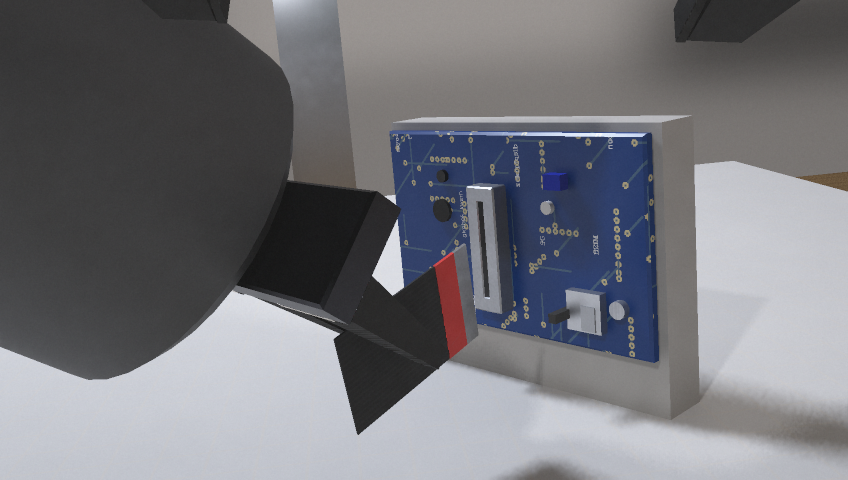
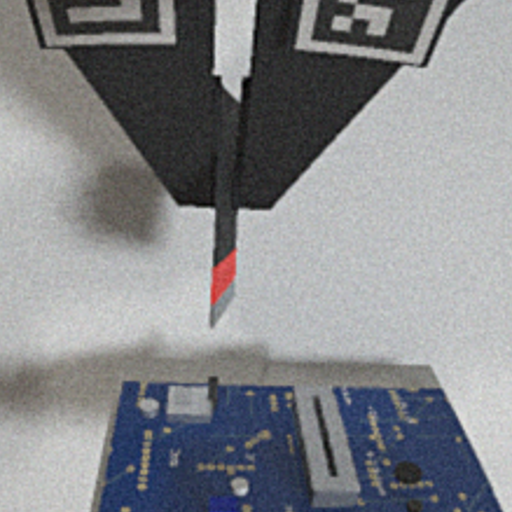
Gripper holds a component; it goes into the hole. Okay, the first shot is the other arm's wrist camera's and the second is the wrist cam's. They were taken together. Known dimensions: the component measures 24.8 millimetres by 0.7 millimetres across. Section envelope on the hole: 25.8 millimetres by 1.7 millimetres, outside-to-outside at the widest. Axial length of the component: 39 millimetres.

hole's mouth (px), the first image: [483, 250]
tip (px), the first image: [471, 290]
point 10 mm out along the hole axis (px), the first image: [456, 258]
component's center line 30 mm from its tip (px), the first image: [376, 364]
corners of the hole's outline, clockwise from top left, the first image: [477, 202], [481, 202], [489, 297], [484, 297]
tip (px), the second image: [223, 310]
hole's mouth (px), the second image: [324, 432]
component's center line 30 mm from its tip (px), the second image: [230, 144]
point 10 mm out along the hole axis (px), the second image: [332, 397]
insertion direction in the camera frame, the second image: [-0.04, 0.84, 0.54]
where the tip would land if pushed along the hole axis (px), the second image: [215, 430]
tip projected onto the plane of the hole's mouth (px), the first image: [555, 260]
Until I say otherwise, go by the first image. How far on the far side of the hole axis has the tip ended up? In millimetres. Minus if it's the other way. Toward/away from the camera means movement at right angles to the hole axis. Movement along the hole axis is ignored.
-22.5
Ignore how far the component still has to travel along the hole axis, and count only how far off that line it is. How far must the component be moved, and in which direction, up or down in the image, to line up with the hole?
8.3 mm up
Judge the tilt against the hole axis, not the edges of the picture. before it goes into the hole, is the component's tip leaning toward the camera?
yes
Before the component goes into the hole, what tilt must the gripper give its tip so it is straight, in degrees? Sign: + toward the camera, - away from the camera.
-6°
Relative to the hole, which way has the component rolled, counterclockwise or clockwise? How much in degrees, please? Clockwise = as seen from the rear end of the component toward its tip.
clockwise, 11 degrees
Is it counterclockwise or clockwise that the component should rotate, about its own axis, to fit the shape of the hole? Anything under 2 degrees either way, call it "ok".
counterclockwise
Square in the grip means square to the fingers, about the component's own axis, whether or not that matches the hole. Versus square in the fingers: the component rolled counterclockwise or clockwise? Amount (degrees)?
clockwise, 10 degrees
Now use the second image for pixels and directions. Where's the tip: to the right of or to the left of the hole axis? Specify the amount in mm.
left, 23.5 mm
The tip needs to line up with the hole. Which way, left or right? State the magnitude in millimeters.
right, 23.5 mm
